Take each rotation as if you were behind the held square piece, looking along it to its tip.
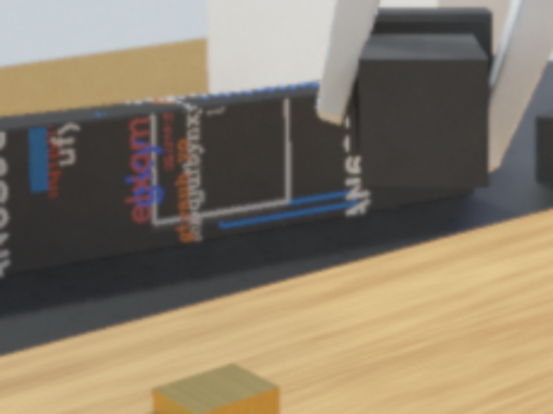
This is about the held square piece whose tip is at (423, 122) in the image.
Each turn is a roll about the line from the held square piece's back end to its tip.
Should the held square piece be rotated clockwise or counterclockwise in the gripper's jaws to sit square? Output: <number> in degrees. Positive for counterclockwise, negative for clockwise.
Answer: +18
